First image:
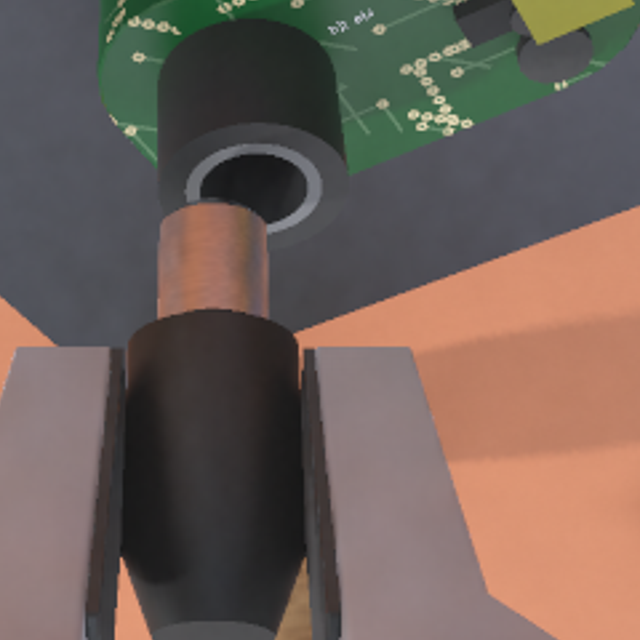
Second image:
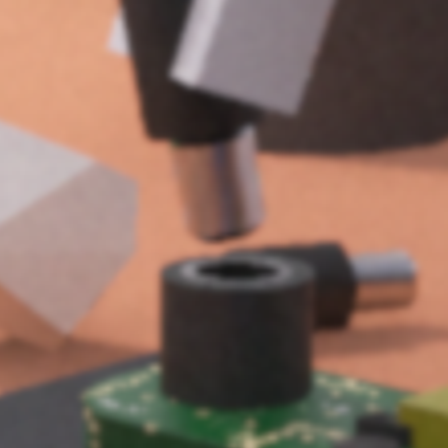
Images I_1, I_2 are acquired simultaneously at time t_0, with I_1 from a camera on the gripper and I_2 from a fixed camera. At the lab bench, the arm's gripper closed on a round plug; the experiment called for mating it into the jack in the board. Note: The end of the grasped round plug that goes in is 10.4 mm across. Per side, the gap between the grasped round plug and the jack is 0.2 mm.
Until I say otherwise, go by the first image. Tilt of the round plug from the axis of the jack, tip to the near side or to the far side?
near side

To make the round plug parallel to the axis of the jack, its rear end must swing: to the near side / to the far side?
near side

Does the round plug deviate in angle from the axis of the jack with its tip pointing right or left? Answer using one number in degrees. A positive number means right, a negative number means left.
2

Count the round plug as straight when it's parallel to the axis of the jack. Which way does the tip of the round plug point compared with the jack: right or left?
Right

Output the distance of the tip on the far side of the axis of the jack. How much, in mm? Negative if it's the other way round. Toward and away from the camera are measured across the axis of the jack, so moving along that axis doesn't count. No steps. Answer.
-0.4

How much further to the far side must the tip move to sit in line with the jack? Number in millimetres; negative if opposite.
0.4

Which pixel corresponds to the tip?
(213, 217)

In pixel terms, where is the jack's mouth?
(253, 190)

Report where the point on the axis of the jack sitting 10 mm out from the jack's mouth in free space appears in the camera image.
(259, 269)

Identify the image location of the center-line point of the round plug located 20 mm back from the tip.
(213, 410)

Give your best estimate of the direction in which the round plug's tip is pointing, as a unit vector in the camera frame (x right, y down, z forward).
[0.00, -0.83, 0.55]

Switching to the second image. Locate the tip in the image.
(228, 235)

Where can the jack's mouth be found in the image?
(236, 271)

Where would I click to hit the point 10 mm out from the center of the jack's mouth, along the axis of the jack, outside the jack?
(237, 190)

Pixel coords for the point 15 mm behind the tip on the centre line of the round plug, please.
(206, 116)

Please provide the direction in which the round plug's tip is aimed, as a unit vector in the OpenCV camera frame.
[0.18, 0.93, 0.32]

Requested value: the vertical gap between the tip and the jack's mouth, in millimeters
3.6

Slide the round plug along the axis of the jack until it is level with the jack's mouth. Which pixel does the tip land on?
(227, 263)

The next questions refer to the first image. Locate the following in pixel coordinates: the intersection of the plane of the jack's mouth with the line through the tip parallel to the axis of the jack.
(212, 189)

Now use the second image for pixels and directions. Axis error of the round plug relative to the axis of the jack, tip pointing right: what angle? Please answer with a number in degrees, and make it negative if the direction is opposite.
11
